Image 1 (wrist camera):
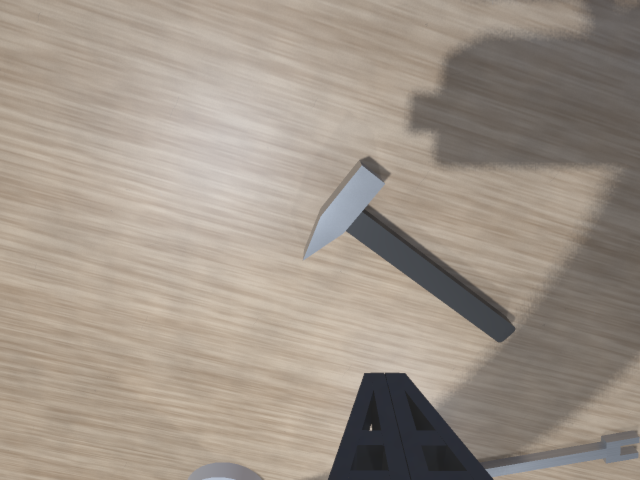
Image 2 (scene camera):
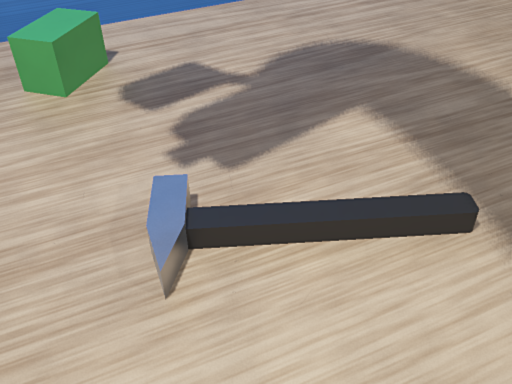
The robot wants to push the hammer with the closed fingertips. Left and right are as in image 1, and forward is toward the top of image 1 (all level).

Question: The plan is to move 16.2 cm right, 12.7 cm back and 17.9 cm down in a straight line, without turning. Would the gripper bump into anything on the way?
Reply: No.
